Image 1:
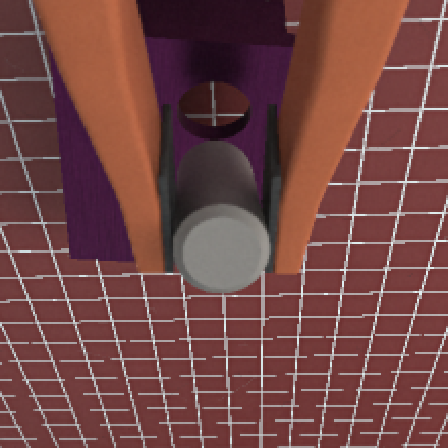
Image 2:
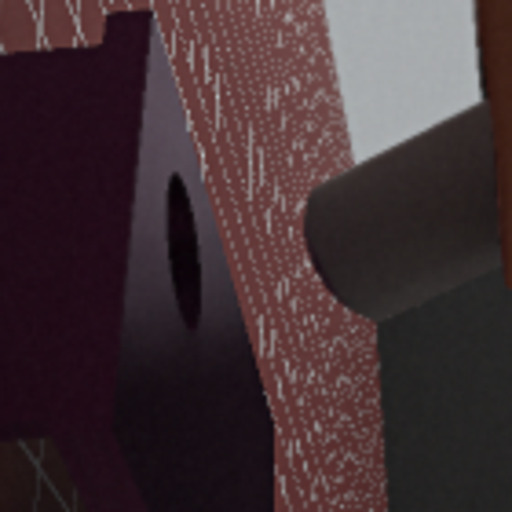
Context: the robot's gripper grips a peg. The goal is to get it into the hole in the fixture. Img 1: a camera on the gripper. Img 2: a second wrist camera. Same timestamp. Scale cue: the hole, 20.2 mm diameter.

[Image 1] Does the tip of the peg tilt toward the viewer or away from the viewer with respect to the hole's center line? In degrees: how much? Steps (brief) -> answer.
If it were straight, the peg would be seen about 45° from end-on
It's seen about 17° from end-on
Its tail end leans 45 - 17 = 28° toward the viewer, so its tip points away from the viewer
So: away, 28°
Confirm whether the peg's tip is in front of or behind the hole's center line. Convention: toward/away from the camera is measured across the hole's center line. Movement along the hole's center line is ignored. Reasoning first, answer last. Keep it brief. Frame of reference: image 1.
Image 1: tip at (214, 175), hole at (214, 112)
Image 2: tip at (339, 258), hole at (184, 252)
Let g be the gap along the axis, d the offset away from image 1's camera, and s the offset to the right in image 1
s ≈ 0.2 mm
In image 1 it looks 15.9 mm out along the axis: 0.66 g + 0.75 d = 15.9
In image 2 it looks 19.2 mm out along the axis: 0.98 g + 0.14 d + 0.11 s = 19.2
Solving: g = 18.9 mm, d = 4.6 mm
So: behind
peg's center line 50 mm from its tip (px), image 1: (221, 247)
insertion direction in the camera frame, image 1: [0.00, -0.80, 0.59]
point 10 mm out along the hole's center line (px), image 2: (264, 244)
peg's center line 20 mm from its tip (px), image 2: (470, 194)
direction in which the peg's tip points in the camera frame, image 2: [-0.87, 0.40, 0.30]
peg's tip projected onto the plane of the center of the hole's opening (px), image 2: (192, 273)
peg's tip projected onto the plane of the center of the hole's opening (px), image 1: (214, 125)
